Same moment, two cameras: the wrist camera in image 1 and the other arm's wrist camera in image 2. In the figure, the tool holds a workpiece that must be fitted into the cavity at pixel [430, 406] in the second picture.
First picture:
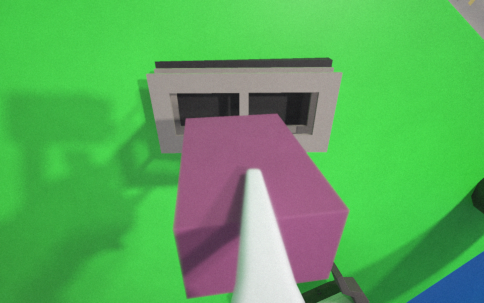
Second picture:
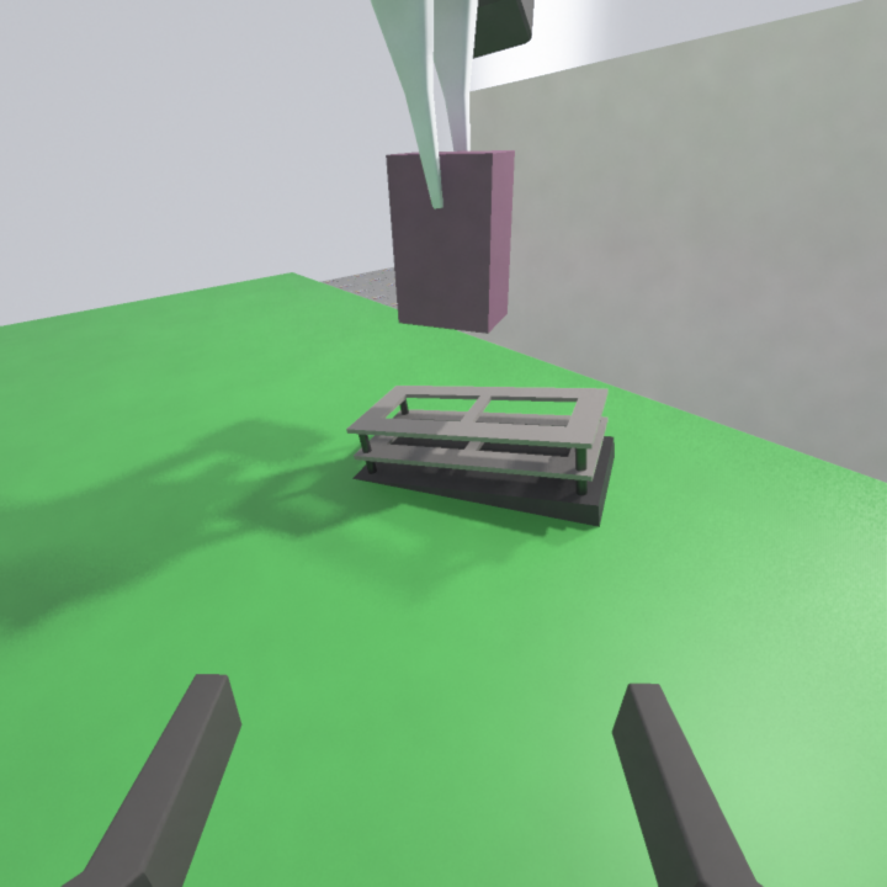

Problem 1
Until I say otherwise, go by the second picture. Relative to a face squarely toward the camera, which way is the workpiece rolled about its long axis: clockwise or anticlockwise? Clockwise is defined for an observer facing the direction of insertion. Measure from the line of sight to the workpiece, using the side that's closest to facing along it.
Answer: clockwise
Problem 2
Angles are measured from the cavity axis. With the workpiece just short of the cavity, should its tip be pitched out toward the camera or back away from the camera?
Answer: Out toward the camera
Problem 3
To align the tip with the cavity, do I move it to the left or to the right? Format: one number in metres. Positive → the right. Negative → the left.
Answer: -0.0189
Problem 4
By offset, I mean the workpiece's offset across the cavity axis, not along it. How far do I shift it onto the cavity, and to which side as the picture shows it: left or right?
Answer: 18.9 mm to the left
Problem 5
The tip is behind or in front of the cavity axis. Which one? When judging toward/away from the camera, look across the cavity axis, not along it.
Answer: in front
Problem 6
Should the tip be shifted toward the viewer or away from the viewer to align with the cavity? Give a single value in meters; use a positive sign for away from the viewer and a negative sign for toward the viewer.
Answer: +0.0063
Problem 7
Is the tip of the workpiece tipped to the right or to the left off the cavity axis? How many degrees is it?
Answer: left, 7.1°
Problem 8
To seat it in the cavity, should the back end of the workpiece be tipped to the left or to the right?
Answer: left
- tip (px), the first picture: (232, 142)
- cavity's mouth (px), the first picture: (206, 115)
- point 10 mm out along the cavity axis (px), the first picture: (204, 121)
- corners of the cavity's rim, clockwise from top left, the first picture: (169, 93), (239, 92), (239, 135), (175, 136)
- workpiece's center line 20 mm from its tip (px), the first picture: (238, 163)
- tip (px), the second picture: (453, 318)
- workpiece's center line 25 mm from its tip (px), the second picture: (453, 264)
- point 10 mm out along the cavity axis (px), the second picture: (427, 389)
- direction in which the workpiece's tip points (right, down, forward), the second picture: [0.03, 0.84, 0.53]
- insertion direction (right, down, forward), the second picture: [0.15, 0.87, 0.47]
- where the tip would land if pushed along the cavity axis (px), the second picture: (466, 405)
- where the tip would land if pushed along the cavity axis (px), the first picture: (234, 111)
